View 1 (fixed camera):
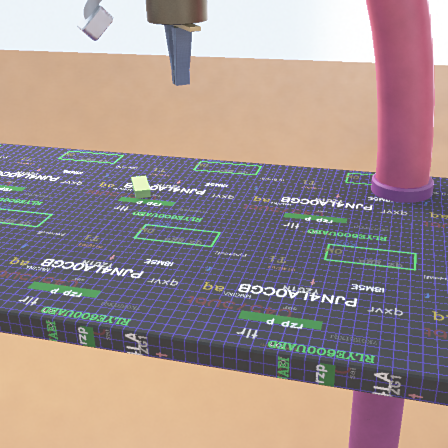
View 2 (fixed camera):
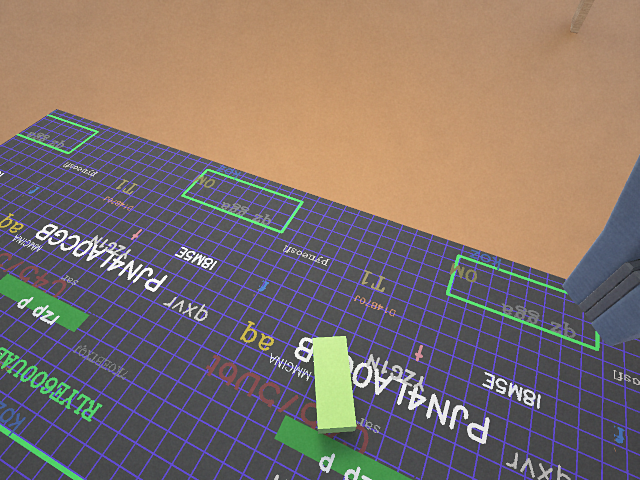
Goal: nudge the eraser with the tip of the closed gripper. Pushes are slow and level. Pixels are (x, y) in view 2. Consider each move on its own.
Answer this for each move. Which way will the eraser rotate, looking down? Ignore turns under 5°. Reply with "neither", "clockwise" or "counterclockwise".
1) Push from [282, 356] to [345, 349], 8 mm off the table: clockwise
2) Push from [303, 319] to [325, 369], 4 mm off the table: neither
